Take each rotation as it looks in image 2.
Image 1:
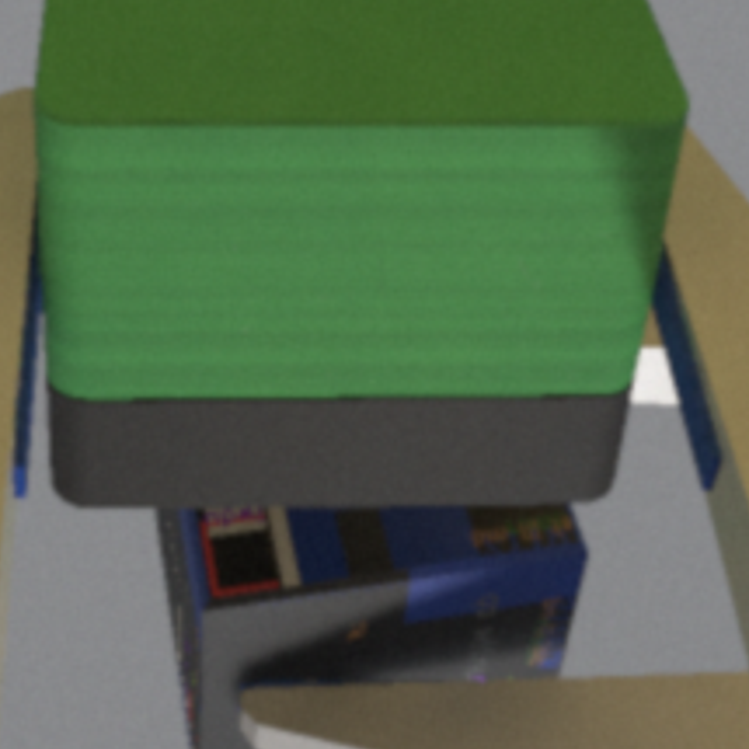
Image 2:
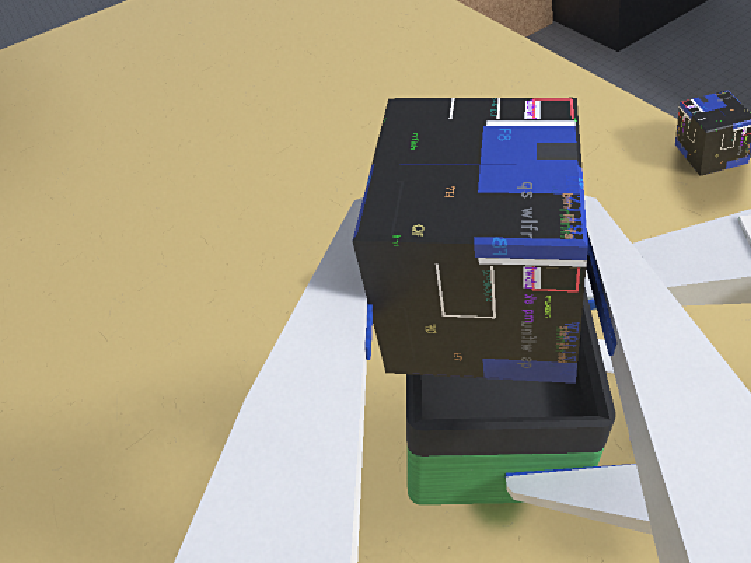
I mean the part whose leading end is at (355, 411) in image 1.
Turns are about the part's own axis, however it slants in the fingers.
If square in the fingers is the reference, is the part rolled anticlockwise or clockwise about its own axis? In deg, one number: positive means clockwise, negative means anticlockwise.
8
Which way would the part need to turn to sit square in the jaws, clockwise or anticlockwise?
anticlockwise
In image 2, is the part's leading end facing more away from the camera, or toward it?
away
